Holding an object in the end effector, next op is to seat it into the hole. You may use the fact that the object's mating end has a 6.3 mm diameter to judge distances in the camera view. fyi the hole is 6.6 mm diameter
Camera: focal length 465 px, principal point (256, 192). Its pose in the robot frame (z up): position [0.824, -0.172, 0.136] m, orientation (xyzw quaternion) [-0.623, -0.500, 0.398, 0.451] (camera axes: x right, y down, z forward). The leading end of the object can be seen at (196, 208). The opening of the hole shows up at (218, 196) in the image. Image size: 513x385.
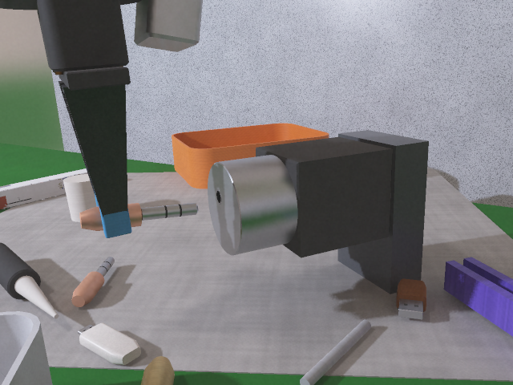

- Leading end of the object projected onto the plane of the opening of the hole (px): (219, 204)
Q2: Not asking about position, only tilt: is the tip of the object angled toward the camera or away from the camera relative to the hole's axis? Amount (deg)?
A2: Away, 2°
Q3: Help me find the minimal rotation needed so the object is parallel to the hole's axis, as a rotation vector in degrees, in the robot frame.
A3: [4, 1, -1]
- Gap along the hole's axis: 1.24 cm
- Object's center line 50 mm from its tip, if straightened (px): (98, 225)
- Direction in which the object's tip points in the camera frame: [0.90, -0.08, 0.42]
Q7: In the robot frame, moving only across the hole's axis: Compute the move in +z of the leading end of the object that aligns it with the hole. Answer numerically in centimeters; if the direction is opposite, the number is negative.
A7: 0.45
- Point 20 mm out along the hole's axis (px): (182, 202)
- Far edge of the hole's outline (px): (216, 197)
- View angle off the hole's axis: 72°
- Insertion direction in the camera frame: [0.91, -0.15, 0.39]
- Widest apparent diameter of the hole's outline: 12 px
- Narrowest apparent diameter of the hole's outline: 4 px
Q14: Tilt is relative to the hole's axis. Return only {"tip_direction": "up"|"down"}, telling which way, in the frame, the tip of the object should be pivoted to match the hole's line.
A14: {"tip_direction": "up"}
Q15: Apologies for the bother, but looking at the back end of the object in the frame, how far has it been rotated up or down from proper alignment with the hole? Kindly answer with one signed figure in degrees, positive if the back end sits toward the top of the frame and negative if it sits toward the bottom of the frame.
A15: +4°
